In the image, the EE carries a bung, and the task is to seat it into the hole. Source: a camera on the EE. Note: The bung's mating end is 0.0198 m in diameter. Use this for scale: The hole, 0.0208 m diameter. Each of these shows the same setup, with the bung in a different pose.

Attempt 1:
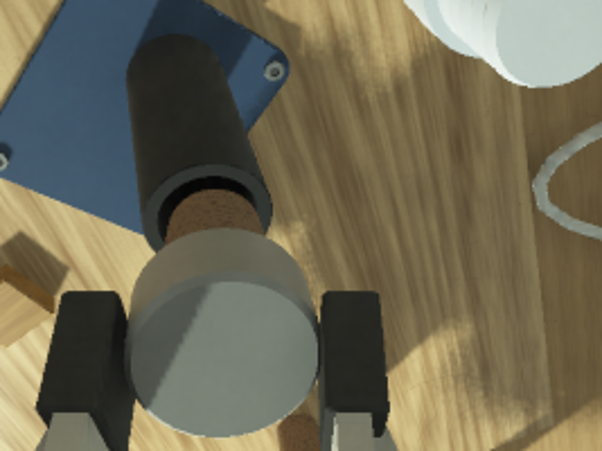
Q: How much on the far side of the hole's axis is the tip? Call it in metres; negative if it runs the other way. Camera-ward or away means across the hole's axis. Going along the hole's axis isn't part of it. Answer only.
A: -0.0045

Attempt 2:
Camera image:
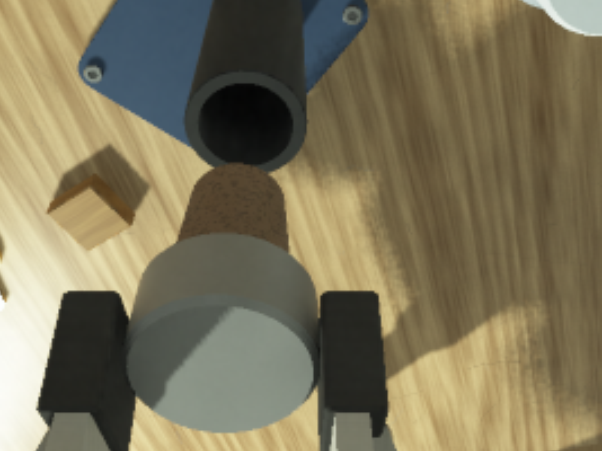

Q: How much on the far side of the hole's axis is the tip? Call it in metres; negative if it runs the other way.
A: 0.0000

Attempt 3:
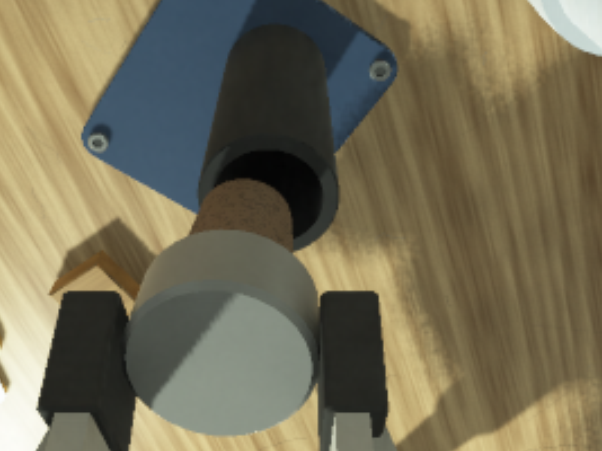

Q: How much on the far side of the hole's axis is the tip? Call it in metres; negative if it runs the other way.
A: 0.0035

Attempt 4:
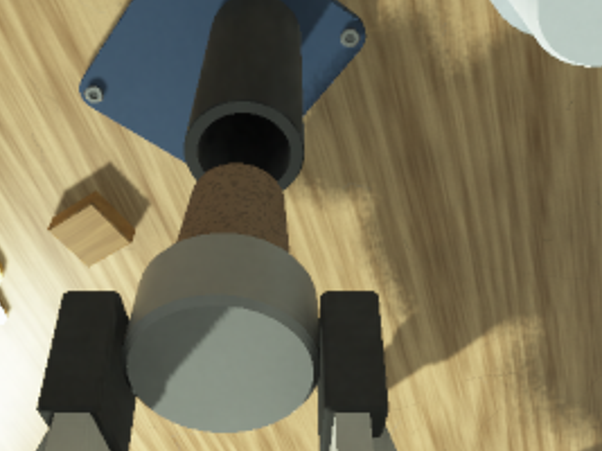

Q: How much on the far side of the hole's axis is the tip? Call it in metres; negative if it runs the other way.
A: -0.0065

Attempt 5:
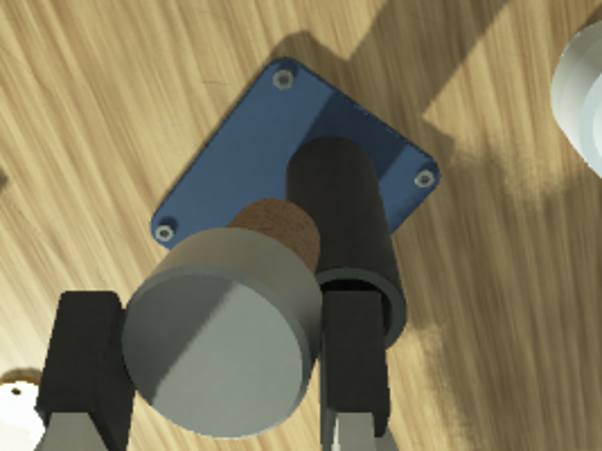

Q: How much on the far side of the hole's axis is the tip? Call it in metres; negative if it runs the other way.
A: -0.0263

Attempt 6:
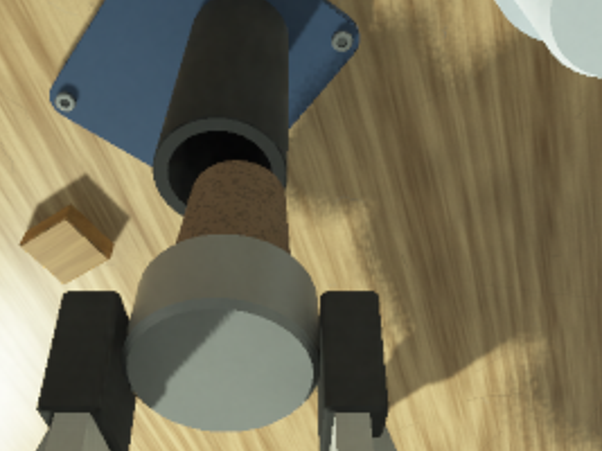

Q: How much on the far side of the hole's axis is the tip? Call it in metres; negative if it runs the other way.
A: -0.0026

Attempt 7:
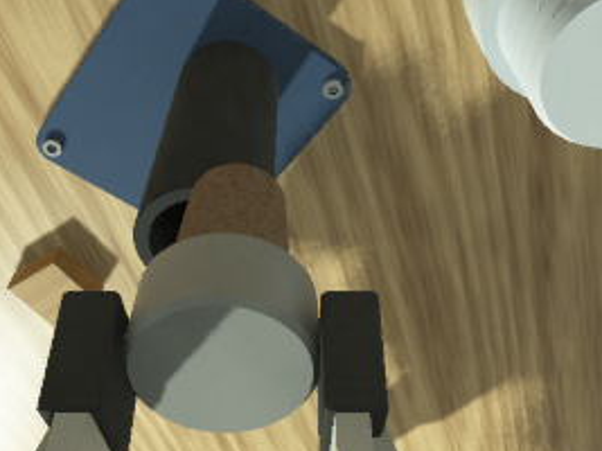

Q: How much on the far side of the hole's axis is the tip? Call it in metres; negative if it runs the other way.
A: -0.0110

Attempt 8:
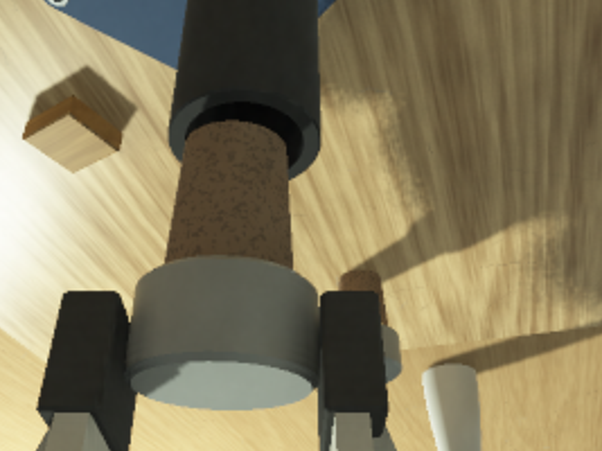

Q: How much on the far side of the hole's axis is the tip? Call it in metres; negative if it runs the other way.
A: -0.0011
